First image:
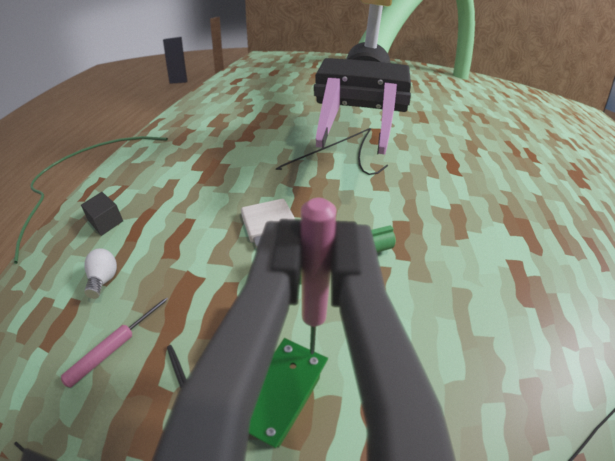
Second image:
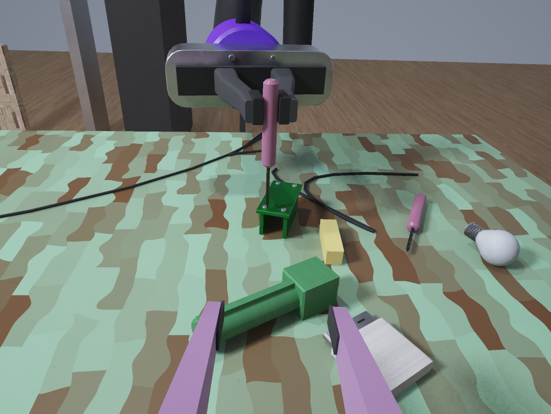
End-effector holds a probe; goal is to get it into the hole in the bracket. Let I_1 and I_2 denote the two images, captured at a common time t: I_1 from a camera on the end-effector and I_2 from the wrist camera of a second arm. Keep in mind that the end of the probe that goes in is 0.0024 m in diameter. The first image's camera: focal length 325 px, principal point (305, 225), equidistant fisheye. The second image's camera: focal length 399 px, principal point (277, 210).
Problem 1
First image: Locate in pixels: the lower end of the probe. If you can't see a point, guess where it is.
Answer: (312, 354)

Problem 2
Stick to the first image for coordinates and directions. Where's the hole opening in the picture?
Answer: (292, 365)

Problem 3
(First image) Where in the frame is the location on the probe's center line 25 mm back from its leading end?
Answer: (313, 330)

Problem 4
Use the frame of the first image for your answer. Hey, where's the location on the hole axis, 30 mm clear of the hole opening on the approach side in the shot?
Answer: (290, 336)

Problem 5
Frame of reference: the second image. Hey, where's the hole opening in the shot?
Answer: (277, 204)

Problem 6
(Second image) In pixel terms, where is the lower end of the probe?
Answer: (267, 207)

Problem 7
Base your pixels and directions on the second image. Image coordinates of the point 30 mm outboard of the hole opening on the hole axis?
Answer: (279, 169)

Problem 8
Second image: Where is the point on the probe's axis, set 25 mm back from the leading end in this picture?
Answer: (268, 177)

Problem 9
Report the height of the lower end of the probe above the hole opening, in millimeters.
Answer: 1.4

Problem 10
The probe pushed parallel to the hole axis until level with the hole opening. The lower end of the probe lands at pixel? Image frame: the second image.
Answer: (267, 209)

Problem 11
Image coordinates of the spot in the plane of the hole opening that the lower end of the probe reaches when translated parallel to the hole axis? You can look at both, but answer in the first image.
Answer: (312, 355)

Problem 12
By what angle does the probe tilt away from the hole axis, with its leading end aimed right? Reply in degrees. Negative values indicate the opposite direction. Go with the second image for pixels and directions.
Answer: 0

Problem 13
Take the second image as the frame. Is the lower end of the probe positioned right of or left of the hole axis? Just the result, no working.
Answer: left

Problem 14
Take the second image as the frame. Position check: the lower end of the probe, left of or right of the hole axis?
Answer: left

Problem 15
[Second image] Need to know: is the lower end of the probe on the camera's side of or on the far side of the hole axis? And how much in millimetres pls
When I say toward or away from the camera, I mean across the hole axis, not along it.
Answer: 7.7 mm to the camera's side

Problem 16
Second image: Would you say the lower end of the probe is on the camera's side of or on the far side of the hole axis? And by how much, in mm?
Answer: 7.7 mm to the camera's side

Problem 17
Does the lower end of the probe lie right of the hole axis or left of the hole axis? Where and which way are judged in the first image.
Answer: right

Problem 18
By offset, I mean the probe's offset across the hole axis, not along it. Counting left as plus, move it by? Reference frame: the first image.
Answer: 9.5 mm
